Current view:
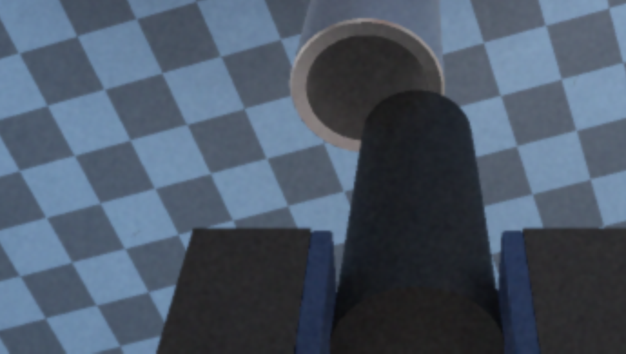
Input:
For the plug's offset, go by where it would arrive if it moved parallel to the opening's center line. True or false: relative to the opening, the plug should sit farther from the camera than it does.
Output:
False

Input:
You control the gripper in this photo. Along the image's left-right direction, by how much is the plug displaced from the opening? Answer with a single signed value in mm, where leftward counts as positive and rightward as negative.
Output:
-8.0 mm

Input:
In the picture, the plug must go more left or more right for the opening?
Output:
More left
